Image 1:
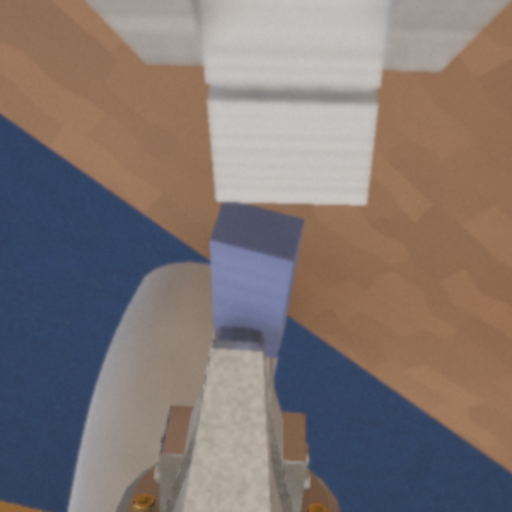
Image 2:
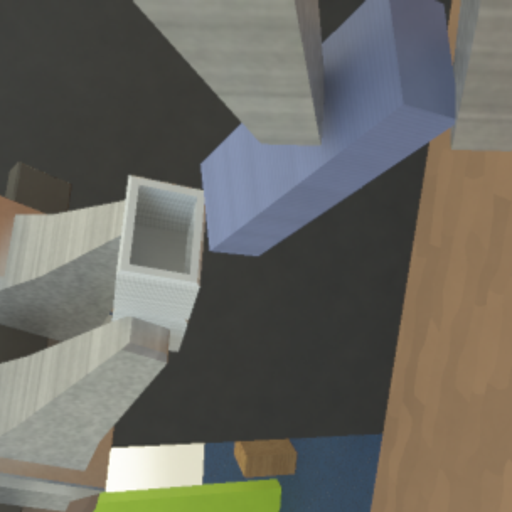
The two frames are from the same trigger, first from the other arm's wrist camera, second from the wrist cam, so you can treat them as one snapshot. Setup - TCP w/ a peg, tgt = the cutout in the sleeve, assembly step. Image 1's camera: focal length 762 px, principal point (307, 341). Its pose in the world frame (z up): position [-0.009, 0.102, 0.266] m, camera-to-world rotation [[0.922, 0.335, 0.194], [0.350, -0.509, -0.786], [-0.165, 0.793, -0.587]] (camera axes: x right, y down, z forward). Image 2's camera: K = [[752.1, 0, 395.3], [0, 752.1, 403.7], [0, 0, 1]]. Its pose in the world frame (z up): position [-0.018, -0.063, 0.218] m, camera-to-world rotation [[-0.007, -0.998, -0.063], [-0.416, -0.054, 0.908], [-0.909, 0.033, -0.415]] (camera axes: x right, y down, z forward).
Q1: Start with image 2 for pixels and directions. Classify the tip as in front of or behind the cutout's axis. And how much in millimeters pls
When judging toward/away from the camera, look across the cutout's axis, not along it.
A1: In front, 3.4 mm
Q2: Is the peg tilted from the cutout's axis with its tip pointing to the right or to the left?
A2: Left
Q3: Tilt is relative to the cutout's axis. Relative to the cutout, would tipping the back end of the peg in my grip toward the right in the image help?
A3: No
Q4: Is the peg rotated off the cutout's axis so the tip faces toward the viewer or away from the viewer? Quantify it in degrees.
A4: Away, 2 deg
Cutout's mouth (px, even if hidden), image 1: (292, 170)
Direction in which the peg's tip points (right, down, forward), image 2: [-0.62, 0.17, 0.77]
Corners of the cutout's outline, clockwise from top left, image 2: (138, 184), (197, 196), (189, 274), (129, 264)
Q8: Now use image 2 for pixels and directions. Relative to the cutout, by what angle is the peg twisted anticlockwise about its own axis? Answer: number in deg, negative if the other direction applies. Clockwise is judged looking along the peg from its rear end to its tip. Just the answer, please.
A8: 12
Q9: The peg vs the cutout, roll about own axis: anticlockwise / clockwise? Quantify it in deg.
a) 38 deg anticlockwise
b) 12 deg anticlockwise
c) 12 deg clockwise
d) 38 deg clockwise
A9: b
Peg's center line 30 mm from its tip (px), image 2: (375, 92)
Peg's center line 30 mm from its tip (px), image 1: (251, 318)
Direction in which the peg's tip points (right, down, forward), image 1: [0.10, -0.36, -0.93]
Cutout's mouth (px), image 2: (164, 229)
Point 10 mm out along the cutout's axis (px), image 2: (171, 191)
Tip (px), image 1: (257, 229)
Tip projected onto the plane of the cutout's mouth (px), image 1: (254, 130)
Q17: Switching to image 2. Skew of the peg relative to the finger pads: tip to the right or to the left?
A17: Left
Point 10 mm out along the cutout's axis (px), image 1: (291, 237)
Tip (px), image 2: (229, 210)
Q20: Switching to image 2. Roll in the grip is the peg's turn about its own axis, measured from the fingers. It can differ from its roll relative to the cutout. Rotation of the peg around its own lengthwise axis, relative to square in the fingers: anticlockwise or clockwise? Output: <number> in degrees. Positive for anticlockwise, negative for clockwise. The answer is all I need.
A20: 11
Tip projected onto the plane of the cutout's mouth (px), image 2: (211, 266)
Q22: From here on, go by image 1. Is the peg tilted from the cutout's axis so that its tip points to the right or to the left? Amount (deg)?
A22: Right, 4 deg
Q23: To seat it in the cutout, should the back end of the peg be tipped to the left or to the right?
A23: right
